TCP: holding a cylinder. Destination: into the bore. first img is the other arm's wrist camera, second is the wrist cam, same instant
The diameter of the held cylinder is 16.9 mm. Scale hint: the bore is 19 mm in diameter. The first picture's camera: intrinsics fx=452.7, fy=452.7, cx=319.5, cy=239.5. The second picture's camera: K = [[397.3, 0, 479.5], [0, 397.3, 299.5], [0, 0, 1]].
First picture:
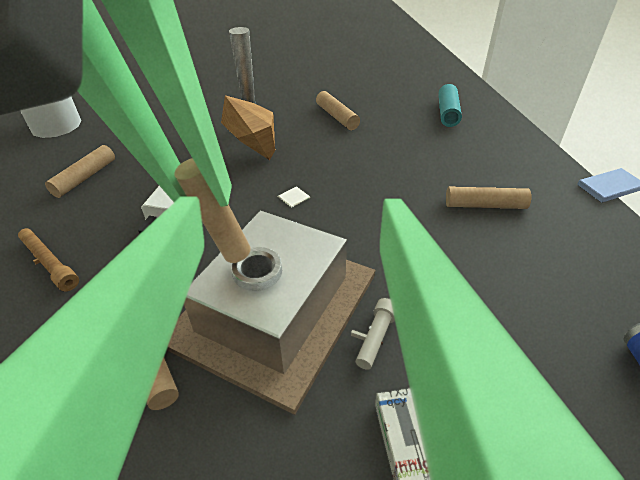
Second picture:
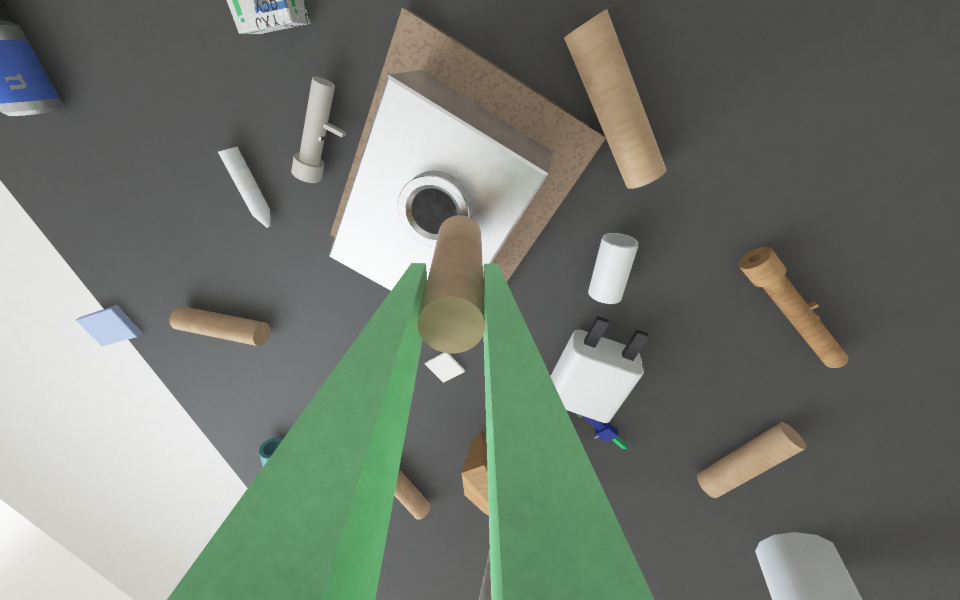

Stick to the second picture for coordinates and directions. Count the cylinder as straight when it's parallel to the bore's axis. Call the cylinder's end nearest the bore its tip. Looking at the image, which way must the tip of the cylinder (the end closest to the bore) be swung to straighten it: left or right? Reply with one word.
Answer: right

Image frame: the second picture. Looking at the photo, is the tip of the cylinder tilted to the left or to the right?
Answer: To the left.

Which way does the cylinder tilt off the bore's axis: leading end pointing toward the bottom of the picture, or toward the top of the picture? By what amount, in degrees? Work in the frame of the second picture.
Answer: down, 3°

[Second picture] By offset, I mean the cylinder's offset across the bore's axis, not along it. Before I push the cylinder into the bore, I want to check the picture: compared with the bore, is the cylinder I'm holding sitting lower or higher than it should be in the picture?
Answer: lower

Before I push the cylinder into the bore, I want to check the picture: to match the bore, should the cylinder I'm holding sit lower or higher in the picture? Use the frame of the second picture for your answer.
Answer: higher
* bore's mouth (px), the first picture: x=256, y=264
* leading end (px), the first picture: x=237, y=252
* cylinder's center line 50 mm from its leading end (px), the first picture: x=202, y=190
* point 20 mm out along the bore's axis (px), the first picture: x=252, y=239
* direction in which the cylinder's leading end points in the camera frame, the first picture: [0.23, 0.66, 0.71]
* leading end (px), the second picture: x=459, y=236
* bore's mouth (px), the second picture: x=432, y=213
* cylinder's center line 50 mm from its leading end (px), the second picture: x=454, y=297
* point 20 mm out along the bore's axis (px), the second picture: x=415, y=233
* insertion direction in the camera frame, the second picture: [0.20, -0.53, 0.83]
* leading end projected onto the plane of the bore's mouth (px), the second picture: x=461, y=233
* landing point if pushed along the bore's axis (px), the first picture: x=238, y=255

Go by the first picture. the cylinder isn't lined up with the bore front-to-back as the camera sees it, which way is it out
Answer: back, away from the camera
